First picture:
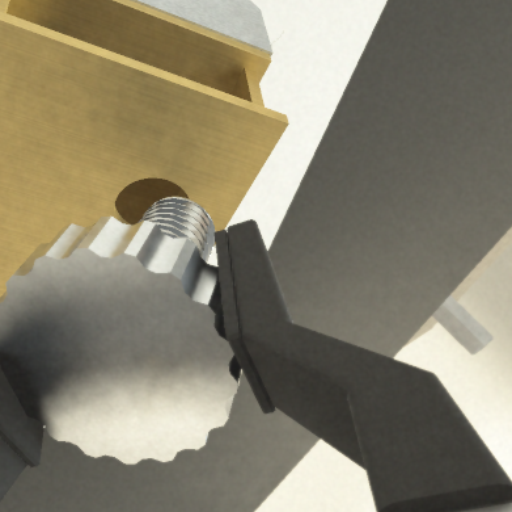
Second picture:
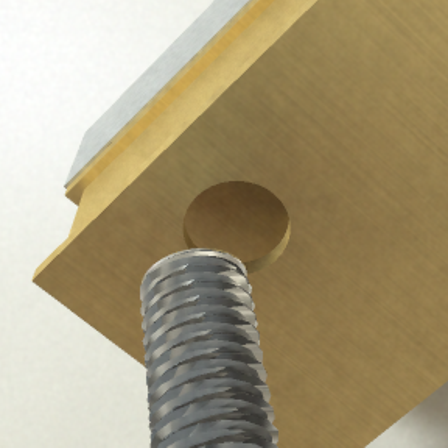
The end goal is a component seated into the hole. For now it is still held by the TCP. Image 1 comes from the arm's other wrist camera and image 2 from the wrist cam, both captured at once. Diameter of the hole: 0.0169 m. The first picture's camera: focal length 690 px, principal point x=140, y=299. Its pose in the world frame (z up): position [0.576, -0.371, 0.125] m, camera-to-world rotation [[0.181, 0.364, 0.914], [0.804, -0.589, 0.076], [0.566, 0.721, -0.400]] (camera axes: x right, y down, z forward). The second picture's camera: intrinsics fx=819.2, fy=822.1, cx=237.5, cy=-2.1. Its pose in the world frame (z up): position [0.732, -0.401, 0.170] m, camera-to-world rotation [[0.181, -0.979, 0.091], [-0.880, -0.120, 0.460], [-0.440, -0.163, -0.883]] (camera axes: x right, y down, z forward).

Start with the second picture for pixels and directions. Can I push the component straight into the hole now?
No. Tilt the component's back end 9° left and 19° towards the camera, pivoting on its tip. Shift the component 6 mm right and 1 mm towards the camera. Then guide it straight in.
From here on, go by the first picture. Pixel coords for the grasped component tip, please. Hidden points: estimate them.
x=178, y=230
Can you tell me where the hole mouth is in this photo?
x=152, y=209
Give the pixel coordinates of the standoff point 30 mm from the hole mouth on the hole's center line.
x=154, y=308
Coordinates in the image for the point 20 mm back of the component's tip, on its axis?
x=154, y=276
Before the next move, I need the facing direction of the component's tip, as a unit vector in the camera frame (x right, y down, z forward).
[0.26, -0.50, 0.83]
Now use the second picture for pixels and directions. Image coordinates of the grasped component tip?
x=194, y=279
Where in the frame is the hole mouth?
x=236, y=228
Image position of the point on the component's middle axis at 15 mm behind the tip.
x=206, y=379
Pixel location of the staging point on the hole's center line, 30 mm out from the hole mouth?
x=236, y=368
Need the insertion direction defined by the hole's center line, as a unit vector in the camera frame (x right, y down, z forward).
[0.00, -0.30, 0.96]
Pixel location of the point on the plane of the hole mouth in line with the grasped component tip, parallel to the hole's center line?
x=197, y=235
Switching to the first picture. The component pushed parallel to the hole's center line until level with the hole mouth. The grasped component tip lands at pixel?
x=176, y=197
